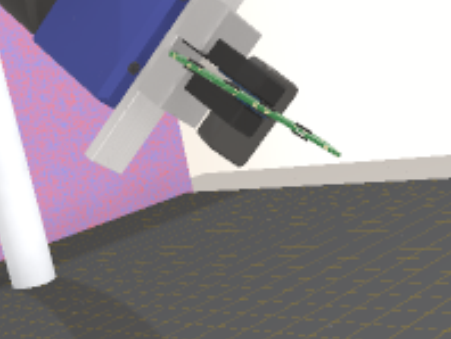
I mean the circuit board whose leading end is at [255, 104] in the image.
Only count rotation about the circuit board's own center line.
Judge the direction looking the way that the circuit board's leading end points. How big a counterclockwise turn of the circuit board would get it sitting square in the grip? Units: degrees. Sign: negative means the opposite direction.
5.3

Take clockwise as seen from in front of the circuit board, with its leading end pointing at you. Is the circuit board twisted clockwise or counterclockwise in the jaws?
Counterclockwise
